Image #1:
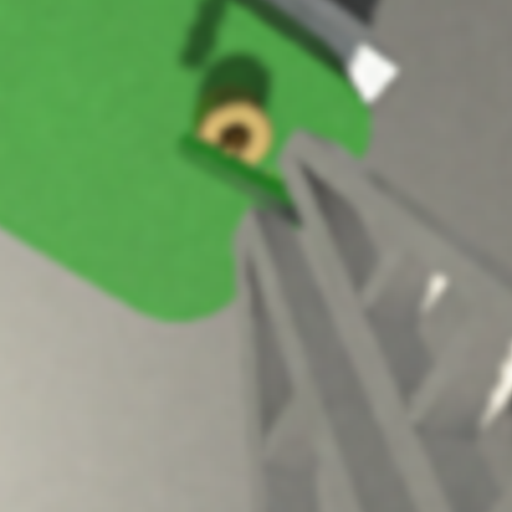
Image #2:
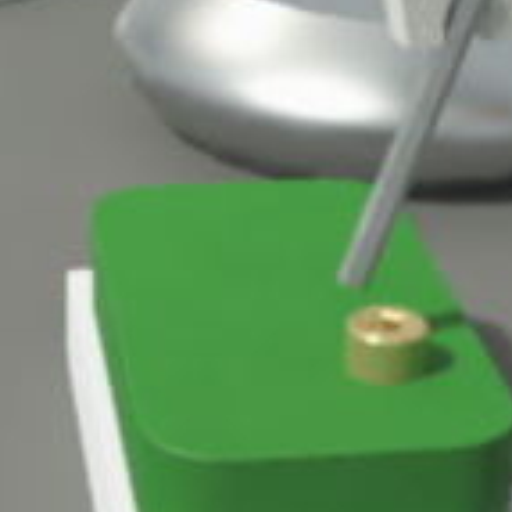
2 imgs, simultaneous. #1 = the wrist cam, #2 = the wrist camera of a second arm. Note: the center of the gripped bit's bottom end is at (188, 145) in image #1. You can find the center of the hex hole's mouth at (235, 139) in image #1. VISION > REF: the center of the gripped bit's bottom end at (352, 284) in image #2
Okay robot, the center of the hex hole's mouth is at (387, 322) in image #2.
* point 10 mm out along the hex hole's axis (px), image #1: (252, 184)
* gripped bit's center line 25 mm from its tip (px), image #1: (282, 197)
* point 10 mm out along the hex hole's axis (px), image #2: (393, 228)
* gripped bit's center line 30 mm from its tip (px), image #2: (466, 7)
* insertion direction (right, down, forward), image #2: [-0.03, 0.90, 0.43]
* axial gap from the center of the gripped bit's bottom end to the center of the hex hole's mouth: 2 mm
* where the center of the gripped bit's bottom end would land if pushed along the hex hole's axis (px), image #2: (351, 303)
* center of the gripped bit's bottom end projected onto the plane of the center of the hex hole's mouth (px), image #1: (186, 135)
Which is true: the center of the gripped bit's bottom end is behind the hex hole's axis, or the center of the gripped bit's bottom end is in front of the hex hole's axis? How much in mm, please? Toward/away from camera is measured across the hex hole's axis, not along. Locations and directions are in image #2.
behind, 4 mm
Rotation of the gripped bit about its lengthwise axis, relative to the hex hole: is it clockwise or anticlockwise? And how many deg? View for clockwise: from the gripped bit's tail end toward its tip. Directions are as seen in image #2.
Hard to tell from this view: probably between 5° clockwise and 39° anticlockwise. A closer look or another angle would help.
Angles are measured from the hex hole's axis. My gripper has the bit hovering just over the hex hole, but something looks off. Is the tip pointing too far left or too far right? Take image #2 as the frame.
Too far left.
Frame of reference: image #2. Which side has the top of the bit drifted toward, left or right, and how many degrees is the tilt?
Right, 18°
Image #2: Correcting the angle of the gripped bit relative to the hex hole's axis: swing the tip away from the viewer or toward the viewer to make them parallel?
away
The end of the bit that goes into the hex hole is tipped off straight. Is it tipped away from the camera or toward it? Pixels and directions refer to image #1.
away
